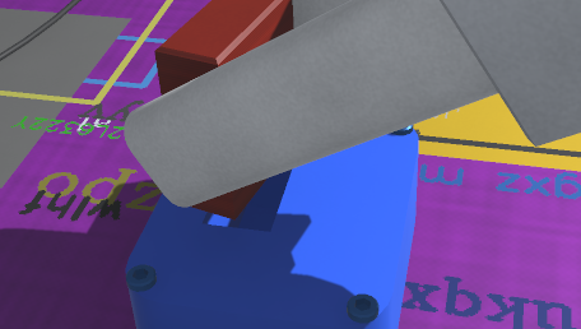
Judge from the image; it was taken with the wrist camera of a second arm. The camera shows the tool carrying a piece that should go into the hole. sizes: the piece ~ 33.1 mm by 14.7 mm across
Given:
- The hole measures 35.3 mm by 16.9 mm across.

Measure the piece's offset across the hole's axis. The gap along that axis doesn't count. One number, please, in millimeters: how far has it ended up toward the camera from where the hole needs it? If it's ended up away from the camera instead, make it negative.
+10.7 mm
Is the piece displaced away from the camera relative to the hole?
No
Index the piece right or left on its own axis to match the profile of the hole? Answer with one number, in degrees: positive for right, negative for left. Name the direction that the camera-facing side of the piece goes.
13
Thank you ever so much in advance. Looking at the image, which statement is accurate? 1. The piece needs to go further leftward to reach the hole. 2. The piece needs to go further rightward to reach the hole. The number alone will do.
2
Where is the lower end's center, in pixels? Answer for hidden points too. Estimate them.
(241, 171)
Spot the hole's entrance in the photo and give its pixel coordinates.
(254, 180)
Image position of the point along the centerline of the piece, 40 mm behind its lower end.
(226, 22)
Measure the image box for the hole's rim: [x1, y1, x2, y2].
[201, 136, 301, 231]
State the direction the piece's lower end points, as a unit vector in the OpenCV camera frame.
[0.06, 0.83, 0.56]
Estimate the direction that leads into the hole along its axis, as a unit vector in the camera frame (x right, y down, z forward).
[0.05, 0.83, 0.56]
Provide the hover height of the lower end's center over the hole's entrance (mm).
12.0 mm
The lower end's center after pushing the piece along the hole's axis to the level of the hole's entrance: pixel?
(245, 209)
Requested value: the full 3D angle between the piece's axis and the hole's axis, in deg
0 degrees
